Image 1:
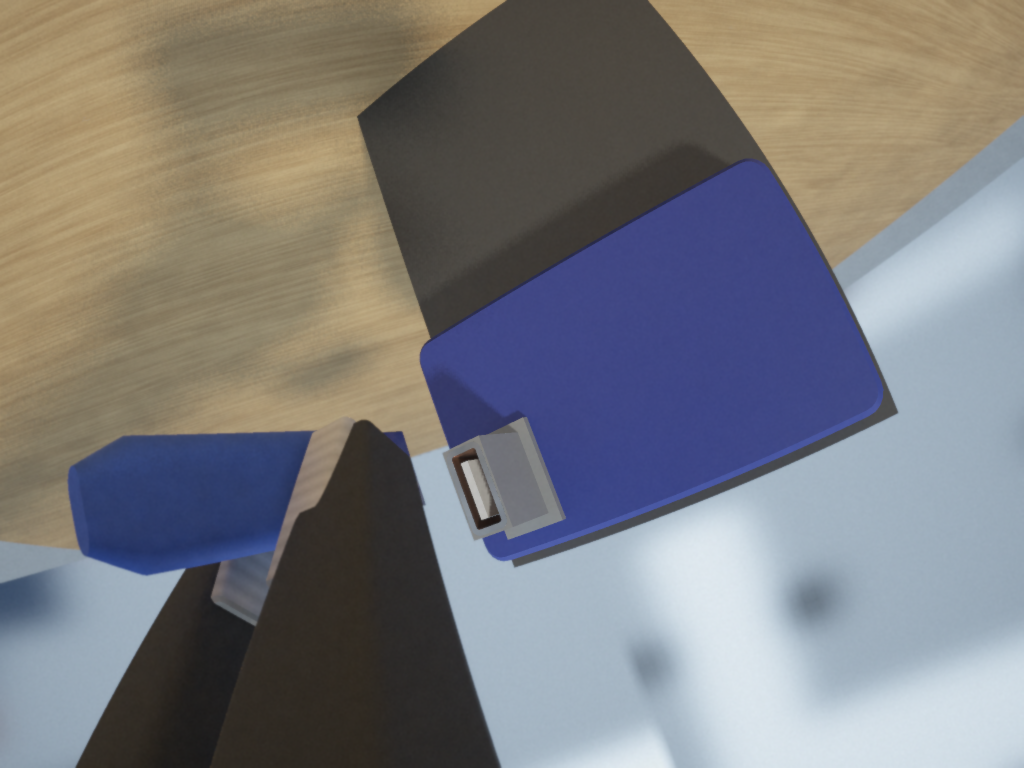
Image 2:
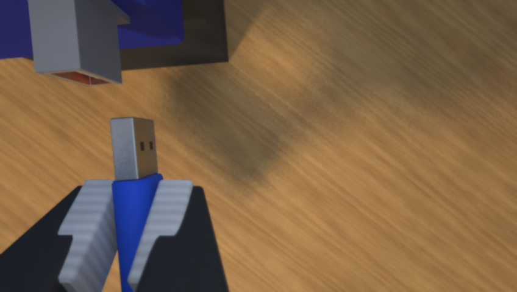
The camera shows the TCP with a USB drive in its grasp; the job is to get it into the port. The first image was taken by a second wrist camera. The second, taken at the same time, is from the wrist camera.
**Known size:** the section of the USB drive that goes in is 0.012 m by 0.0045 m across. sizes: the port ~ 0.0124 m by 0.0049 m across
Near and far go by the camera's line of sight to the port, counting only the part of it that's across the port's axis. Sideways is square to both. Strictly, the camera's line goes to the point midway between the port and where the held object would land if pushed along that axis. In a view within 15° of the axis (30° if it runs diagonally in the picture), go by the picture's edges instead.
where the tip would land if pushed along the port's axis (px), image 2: (130, 81)
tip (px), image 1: (404, 472)
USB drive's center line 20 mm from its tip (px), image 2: (142, 215)
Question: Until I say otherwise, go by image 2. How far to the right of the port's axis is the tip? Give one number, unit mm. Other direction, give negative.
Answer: 8
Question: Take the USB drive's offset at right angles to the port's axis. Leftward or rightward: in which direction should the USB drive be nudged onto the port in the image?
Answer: Leftward
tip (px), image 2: (133, 119)
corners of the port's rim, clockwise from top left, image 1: (451, 457), (474, 446), (502, 521), (477, 530)
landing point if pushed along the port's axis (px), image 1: (434, 467)
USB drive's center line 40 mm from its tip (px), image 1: (162, 502)
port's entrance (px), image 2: (83, 78)
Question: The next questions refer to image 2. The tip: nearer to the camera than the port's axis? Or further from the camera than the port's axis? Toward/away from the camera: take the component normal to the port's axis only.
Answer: further
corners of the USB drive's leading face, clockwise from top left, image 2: (109, 118), (133, 116), (154, 119), (134, 121)
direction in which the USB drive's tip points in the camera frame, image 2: [-0.08, -1.00, -0.03]
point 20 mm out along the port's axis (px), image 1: (392, 507)
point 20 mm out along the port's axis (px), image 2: (93, 184)
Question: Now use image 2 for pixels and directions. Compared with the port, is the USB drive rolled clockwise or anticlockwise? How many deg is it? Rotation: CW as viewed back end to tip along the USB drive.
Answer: clockwise, 2°
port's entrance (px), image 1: (476, 489)
